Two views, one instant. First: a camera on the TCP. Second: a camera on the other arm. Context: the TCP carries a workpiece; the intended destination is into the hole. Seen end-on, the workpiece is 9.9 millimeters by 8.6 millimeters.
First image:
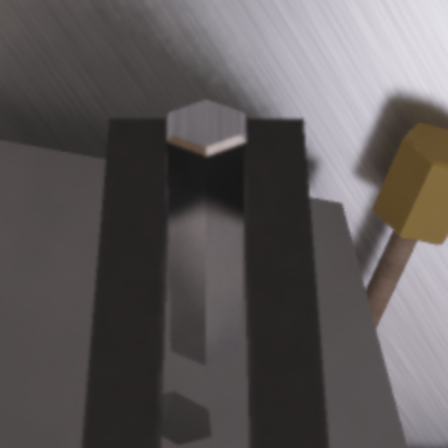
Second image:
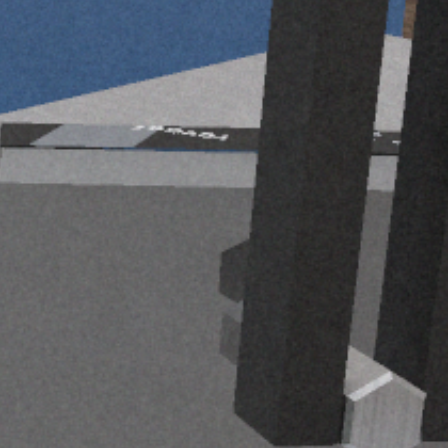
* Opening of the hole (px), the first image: (176, 417)
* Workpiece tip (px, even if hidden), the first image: (205, 340)
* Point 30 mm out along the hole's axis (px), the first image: (239, 225)
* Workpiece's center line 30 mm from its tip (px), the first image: (206, 152)
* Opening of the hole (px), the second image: (256, 273)
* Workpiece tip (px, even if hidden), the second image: (253, 330)
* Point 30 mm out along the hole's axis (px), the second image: (289, 375)
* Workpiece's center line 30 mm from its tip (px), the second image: (367, 408)
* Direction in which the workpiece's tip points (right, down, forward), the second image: [-0.28, -0.31, 0.91]
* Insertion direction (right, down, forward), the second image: [-0.01, -0.44, 0.90]
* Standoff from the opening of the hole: 10.5 mm
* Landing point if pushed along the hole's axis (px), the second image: (243, 297)
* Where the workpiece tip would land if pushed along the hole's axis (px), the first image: (184, 402)
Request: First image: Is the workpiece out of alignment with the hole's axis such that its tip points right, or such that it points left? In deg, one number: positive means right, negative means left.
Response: +12
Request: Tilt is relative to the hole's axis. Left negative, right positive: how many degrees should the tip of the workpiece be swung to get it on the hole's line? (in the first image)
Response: -12°
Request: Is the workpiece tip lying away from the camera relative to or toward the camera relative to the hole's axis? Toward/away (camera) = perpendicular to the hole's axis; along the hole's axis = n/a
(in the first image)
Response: Away
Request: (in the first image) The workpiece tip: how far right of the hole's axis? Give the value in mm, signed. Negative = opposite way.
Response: +0.5
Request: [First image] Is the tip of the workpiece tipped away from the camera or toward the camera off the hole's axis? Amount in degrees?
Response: Away, 11°
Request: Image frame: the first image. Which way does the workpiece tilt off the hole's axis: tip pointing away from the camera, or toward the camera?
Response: Away
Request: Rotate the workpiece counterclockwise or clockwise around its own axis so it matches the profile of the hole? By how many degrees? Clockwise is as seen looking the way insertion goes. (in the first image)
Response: Counterclockwise, 3°
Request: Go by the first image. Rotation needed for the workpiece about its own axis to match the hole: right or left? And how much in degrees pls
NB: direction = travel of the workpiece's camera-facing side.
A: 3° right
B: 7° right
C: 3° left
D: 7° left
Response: A
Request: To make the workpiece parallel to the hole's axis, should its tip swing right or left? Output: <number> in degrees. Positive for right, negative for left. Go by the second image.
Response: +17
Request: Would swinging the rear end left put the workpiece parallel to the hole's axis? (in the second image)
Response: Yes
